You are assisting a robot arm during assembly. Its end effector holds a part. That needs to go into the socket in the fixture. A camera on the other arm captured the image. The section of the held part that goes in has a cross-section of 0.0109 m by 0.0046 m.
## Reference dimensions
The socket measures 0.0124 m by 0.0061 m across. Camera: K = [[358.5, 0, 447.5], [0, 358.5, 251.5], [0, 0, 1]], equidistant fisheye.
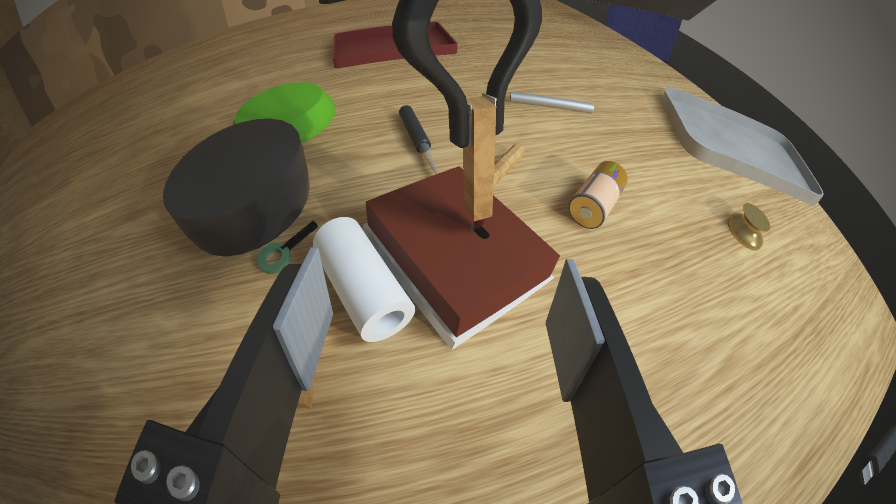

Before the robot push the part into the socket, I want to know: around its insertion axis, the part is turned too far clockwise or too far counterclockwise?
Too far clockwise
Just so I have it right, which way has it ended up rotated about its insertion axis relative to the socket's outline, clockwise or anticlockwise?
Clockwise
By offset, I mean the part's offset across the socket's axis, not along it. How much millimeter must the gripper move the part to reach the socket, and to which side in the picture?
2 mm to the right
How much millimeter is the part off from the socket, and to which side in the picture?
2 mm to the left
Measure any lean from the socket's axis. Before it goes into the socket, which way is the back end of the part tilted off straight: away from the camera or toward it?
The back end is tilted 2° away from the camera.
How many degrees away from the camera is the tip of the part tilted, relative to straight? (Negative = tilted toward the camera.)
-2°
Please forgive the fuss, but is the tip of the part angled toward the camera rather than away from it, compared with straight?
Yes
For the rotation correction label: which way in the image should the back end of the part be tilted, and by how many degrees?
Right, 8°
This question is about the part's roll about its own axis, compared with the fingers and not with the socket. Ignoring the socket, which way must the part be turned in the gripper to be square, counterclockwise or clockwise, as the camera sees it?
It must be turned counterclockwise in the gripper.
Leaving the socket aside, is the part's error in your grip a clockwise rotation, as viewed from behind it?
Yes
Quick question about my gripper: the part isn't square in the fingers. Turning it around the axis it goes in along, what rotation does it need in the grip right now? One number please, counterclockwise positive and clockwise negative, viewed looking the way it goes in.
16°
